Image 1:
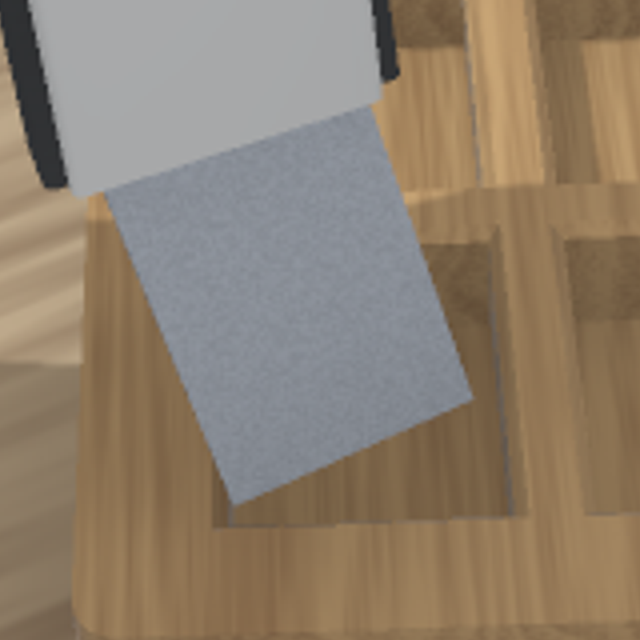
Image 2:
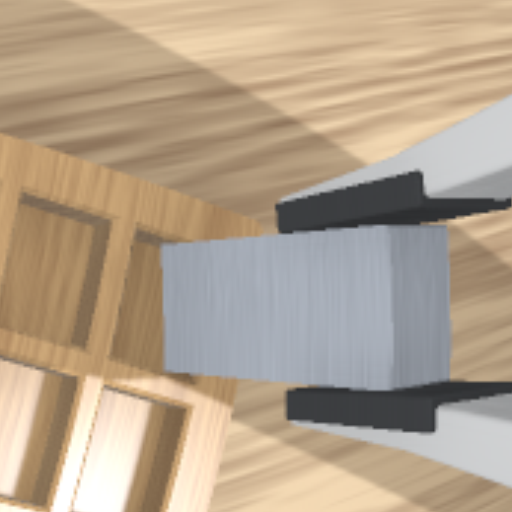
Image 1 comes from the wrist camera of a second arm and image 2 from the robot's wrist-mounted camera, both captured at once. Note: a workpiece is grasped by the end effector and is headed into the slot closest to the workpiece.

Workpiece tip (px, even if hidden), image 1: (301, 341)
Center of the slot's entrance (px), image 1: (362, 369)
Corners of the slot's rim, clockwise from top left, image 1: (224, 243), (488, 232), (514, 507), (226, 517)
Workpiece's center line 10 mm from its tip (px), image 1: (263, 241)
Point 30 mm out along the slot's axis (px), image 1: (343, 52)
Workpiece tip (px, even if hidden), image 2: (195, 306)
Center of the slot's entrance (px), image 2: (168, 304)
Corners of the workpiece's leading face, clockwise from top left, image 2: (161, 247), (222, 246), (225, 362), (164, 368)
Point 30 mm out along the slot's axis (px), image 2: (249, 293)
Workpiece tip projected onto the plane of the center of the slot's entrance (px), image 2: (186, 307)
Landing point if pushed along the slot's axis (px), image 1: (303, 377)
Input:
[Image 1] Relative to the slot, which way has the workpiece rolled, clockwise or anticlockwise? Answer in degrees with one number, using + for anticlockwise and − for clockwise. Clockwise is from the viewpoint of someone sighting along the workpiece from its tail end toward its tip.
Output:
18
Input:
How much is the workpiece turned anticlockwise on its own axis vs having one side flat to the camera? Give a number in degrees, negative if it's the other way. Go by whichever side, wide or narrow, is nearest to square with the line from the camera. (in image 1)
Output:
3
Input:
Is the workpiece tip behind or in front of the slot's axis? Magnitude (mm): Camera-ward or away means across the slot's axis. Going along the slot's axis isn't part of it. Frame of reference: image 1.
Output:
0 mm
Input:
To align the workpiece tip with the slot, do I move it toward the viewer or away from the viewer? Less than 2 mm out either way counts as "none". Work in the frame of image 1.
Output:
none
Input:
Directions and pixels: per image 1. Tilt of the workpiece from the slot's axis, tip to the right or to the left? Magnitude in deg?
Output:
12° right
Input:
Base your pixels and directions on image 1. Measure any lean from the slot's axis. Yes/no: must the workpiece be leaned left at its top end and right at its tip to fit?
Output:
no
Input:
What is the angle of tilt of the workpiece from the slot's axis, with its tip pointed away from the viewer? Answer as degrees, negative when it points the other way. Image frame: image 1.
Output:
0
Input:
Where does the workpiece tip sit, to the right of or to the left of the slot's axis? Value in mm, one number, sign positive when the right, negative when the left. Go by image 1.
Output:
-4
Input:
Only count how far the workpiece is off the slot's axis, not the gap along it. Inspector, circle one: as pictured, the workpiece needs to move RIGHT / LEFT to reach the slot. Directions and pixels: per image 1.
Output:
Right
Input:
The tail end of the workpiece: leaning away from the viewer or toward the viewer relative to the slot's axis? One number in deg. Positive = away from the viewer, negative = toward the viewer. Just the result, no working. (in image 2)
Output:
11
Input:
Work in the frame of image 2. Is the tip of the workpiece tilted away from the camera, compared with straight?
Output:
No
